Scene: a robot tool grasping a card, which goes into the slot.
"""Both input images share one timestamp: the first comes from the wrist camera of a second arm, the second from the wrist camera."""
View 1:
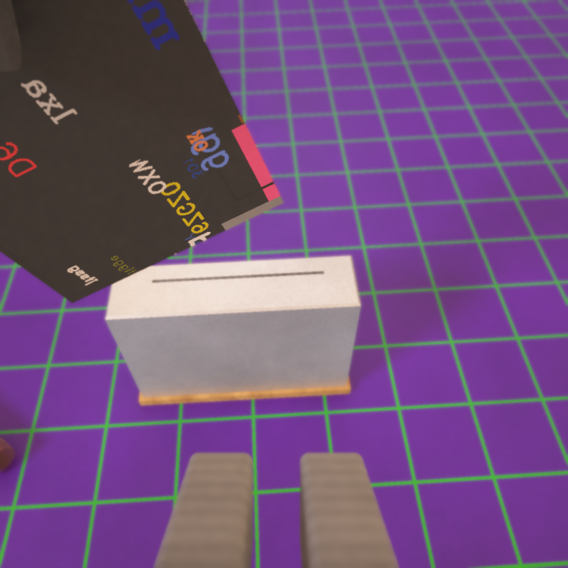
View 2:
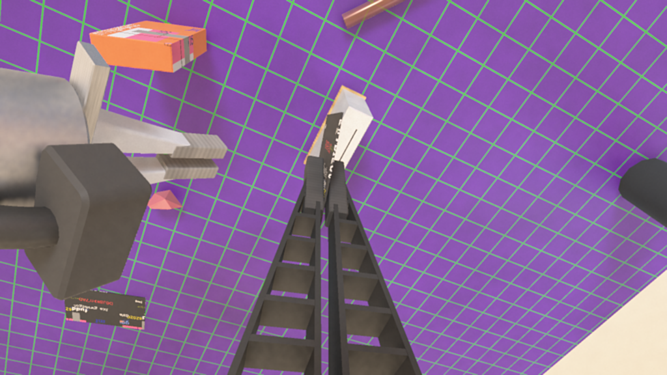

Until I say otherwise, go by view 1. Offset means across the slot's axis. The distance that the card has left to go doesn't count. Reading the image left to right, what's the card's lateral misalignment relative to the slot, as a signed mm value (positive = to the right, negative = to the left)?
-15.0 mm

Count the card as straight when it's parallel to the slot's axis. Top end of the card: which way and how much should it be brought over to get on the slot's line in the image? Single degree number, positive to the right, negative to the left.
18°

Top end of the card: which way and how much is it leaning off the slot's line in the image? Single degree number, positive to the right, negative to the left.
-18°

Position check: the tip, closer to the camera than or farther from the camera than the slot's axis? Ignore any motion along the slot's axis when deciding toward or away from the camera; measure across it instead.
closer

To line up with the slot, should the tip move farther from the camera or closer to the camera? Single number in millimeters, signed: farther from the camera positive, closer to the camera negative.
+22.2

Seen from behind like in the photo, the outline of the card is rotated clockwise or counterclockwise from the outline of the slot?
counterclockwise

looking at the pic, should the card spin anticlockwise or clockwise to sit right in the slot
clockwise

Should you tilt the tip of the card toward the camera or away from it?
toward

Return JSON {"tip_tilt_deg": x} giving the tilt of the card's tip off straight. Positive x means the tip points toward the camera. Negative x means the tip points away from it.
{"tip_tilt_deg": -4}
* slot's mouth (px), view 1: (238, 276)
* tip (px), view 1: (175, 253)
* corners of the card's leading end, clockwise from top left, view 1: (77, 298), (277, 203), (278, 206), (78, 301)
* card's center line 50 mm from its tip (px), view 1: (18, 74)
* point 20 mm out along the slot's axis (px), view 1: (232, 232)
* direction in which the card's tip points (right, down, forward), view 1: [0.31, 0.48, 0.82]
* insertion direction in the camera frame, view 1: [0.02, 0.62, 0.78]
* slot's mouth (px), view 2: (340, 159)
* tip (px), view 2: (319, 156)
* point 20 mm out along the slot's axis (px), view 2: (342, 170)
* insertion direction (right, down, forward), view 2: [-0.06, -0.49, 0.87]
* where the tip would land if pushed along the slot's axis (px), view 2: (318, 134)
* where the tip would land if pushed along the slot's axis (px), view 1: (199, 344)
